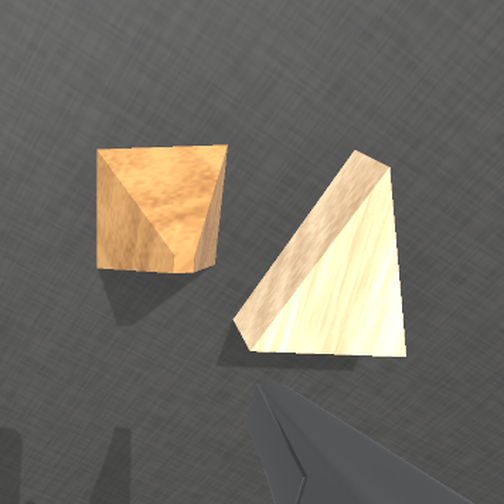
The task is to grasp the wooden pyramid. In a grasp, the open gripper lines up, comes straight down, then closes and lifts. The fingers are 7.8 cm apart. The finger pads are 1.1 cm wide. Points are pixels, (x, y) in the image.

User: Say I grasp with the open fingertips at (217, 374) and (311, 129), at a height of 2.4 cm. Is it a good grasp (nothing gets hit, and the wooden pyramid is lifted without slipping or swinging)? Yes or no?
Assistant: No
